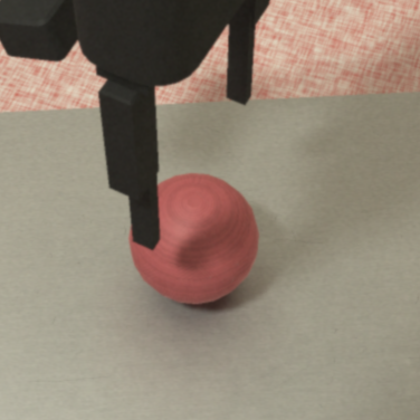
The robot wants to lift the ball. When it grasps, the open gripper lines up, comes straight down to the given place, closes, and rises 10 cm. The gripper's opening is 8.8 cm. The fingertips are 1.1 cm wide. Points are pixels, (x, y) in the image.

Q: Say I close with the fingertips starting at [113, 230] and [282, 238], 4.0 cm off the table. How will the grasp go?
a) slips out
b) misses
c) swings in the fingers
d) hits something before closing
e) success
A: e
